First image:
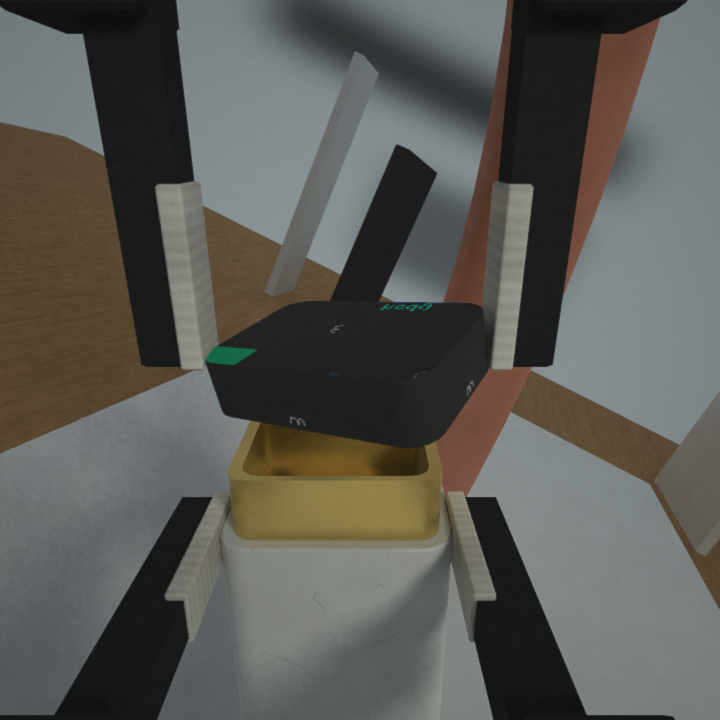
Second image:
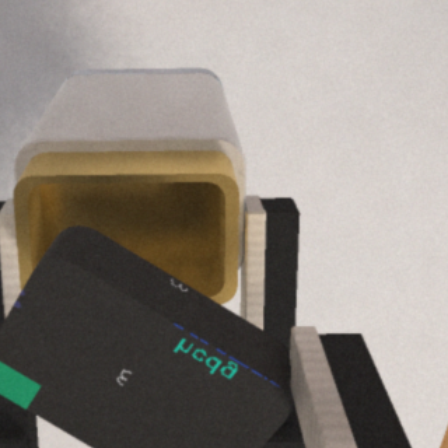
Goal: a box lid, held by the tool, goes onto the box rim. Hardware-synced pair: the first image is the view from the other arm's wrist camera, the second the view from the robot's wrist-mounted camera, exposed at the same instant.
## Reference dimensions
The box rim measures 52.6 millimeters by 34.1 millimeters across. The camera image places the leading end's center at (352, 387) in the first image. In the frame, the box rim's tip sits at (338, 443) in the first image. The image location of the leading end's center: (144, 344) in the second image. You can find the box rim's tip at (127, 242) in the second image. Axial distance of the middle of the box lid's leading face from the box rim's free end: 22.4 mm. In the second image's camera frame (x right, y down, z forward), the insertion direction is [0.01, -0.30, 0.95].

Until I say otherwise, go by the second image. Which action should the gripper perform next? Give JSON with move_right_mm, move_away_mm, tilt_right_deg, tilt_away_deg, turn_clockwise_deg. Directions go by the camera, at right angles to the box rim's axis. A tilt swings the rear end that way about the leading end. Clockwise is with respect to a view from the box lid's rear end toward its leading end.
{"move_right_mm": -5.9, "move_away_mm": -12.7, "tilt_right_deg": 10, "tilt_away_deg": -5, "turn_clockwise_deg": -31}
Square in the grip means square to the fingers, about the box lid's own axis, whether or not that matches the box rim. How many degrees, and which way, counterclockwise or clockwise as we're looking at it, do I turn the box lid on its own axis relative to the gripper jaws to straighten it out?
30 degrees counterclockwise
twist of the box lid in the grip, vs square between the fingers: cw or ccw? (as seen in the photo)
cw
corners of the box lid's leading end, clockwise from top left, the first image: (210, 414), (304, 346), (496, 360), (431, 454)
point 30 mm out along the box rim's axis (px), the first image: (335, 337)
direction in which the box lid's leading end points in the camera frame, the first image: [0.18, 0.90, 0.40]
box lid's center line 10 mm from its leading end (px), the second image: (133, 375)
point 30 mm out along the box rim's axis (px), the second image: (119, 307)
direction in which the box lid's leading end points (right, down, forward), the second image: [0.19, -0.36, 0.92]
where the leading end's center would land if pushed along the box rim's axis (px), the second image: (147, 292)
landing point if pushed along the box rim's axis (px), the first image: (353, 471)
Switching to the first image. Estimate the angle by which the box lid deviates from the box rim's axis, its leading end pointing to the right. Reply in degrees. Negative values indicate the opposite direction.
11
